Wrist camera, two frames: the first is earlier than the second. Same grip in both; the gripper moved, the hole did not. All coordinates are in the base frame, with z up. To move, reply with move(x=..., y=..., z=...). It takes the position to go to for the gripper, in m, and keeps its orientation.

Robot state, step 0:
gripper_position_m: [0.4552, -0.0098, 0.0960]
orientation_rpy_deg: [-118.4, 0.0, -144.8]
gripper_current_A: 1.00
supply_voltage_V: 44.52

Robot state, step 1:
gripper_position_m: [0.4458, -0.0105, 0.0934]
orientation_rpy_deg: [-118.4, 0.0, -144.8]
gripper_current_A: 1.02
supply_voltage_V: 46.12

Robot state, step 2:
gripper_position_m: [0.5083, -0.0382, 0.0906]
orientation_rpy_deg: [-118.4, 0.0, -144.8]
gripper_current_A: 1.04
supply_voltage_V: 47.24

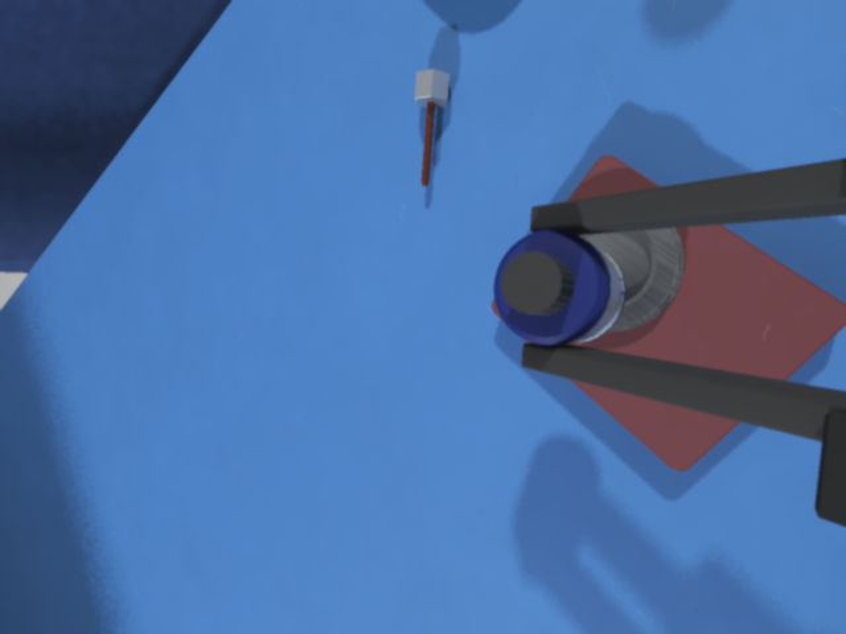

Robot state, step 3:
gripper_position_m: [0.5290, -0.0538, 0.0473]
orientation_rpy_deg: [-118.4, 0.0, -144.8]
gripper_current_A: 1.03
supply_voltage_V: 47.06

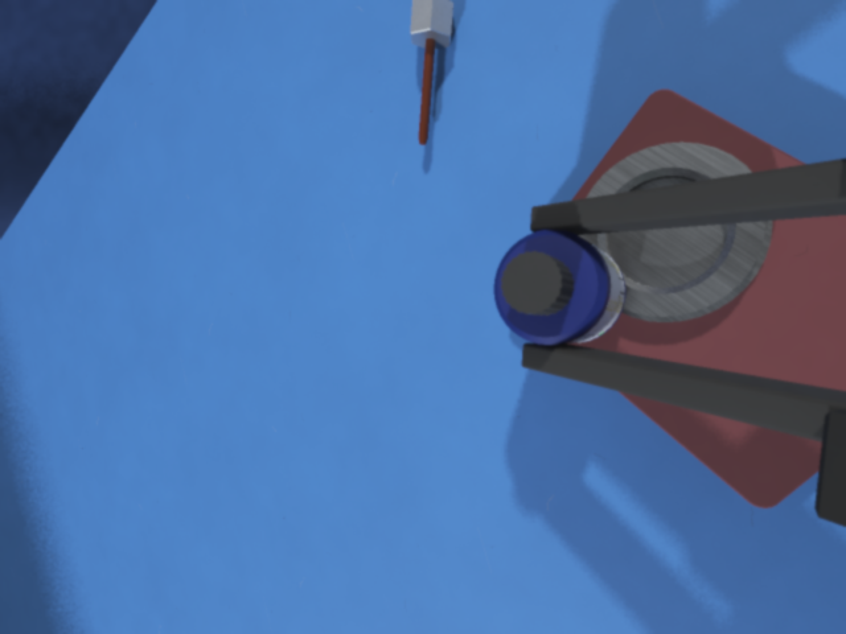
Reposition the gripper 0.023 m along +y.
move(x=0.5290, y=-0.0308, z=0.0473)
